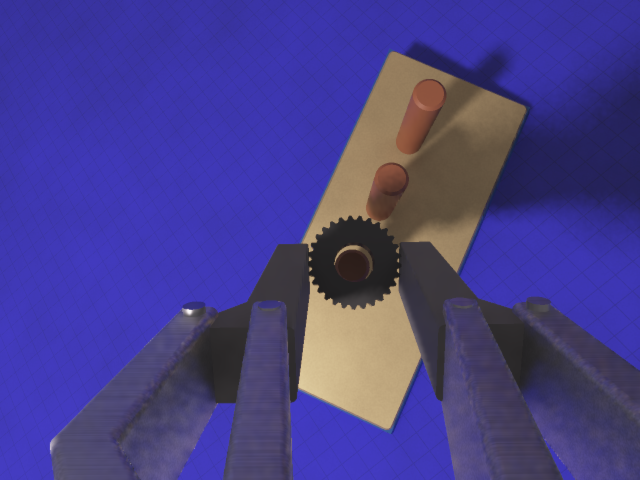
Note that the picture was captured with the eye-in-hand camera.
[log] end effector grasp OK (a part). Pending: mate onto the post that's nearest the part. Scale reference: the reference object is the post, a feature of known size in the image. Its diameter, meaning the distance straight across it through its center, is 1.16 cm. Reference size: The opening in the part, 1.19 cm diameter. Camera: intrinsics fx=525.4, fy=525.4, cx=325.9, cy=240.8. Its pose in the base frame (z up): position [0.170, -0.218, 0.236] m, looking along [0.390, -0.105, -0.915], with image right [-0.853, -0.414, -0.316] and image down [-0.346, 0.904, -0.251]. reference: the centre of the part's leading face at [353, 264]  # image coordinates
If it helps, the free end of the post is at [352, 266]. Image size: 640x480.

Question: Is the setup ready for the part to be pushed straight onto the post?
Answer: Yes. It's lined up and straight, so slide it straight on.

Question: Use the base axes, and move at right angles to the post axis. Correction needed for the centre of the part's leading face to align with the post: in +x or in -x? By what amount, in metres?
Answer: +x, 0.0001 m

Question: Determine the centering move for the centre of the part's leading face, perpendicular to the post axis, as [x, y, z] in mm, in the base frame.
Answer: [0.1, 0.1, 0.0]

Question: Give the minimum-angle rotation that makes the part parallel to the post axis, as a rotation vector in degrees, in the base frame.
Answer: [0, 0, 0]
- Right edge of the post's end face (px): [366, 266]
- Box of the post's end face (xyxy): [338, 252, 366, 280]
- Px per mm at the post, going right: 3.0
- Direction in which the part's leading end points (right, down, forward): [0.02, 0.12, 0.99]

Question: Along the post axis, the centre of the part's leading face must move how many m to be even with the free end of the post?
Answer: Can't tell exactly from nearly end-on: probably 0.0060 to 0.0240 m. A side view would help.
